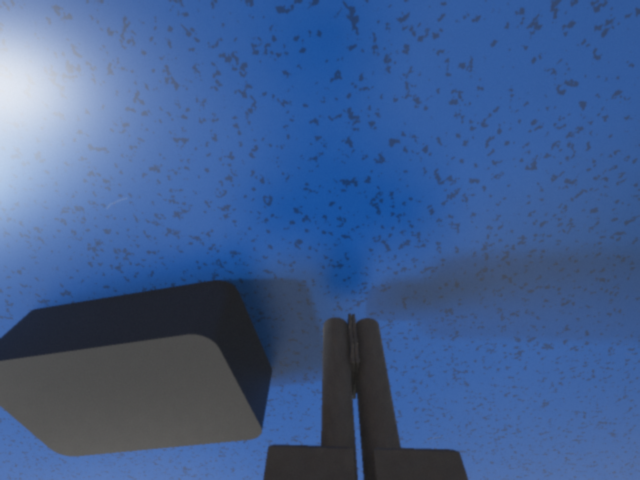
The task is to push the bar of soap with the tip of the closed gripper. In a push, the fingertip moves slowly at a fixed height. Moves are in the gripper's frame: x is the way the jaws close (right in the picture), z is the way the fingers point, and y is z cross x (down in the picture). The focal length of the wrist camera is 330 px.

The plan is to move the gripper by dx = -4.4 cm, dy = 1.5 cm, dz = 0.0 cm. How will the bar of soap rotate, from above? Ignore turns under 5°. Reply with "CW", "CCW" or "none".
none
